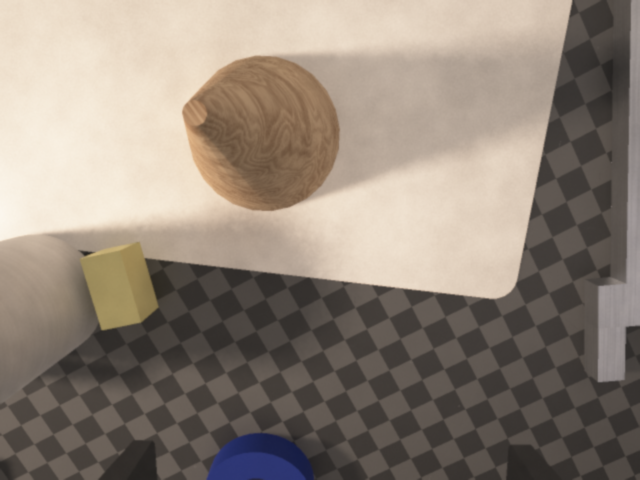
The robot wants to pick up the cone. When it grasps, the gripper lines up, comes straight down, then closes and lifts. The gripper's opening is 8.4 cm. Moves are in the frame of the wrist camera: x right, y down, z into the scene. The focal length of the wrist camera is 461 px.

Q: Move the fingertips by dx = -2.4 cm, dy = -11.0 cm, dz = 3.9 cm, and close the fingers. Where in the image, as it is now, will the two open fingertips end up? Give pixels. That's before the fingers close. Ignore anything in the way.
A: (125, 72) and (383, 70)

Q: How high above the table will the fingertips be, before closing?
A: 10.1 cm

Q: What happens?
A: A finger catches its edge, and pushes it aside.

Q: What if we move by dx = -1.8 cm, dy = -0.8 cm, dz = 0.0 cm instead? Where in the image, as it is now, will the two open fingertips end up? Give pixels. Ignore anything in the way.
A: (80, 432) and (429, 435)

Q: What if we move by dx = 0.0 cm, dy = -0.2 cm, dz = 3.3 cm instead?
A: (194, 410) and (463, 412)

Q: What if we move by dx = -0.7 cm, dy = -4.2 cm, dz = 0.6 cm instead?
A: (140, 291) and (470, 292)

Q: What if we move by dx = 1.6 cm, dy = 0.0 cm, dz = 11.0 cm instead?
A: (270, 354) and (445, 355)
